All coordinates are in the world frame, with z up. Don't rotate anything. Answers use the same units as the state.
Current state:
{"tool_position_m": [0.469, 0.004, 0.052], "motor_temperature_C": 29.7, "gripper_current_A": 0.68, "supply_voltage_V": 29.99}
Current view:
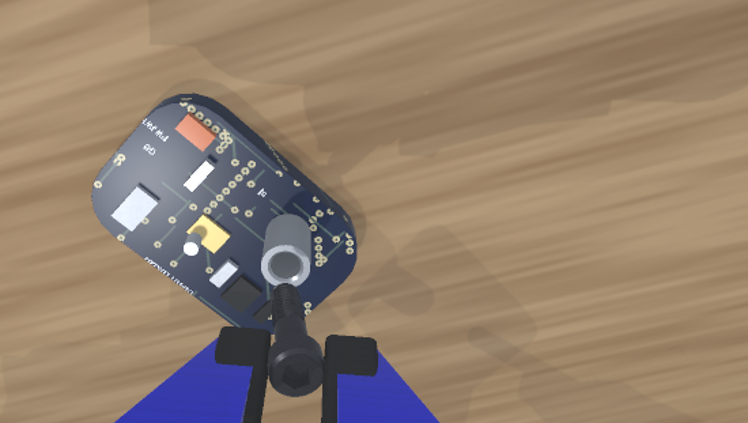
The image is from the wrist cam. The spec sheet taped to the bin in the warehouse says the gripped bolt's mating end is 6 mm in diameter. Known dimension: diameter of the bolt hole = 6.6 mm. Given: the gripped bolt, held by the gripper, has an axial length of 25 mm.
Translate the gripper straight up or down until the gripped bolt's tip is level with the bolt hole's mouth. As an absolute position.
[0.469, 0.004, 0.040]

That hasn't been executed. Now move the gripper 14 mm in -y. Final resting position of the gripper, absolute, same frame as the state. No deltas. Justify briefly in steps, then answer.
Now at [0.469, 0.004, 0.052]
Move by [0.000, -0.014, 0.000]
x: 0.469 + 0.000 = 0.469
y: 0.004 - 0.014 = -0.010
z: 0.052 + 0.000 = 0.052
=> [0.469, -0.010, 0.052]

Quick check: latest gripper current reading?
0.68 A
